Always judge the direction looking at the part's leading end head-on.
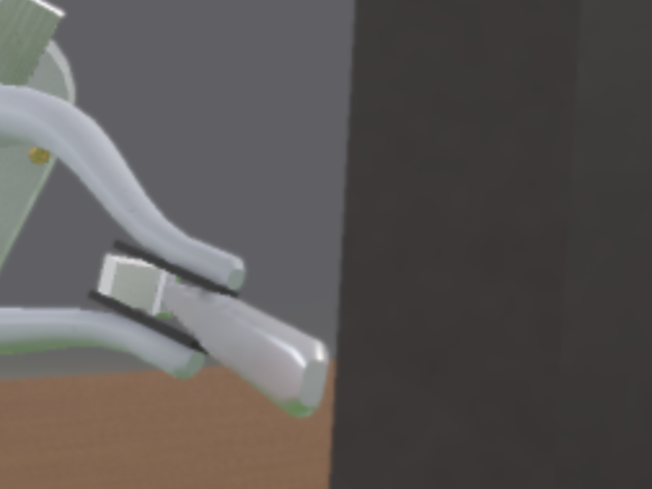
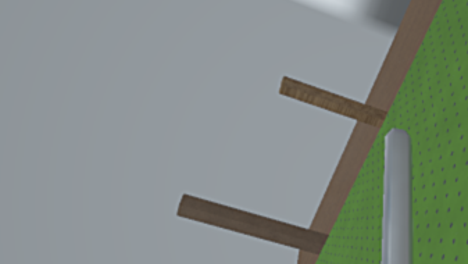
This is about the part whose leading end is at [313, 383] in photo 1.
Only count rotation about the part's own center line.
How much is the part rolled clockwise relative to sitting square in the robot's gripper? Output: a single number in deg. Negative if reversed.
-14
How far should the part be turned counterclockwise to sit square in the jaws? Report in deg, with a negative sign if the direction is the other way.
-14
